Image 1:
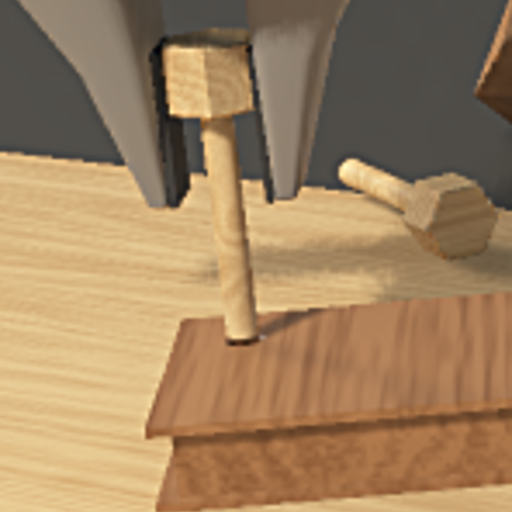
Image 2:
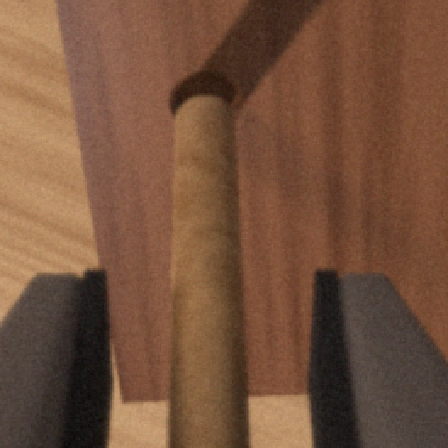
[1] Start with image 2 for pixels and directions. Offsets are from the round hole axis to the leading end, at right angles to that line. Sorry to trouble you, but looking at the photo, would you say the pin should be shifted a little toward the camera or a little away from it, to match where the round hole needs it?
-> toward
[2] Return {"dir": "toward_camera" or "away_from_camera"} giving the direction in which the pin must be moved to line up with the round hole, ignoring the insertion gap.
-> {"dir": "toward_camera"}
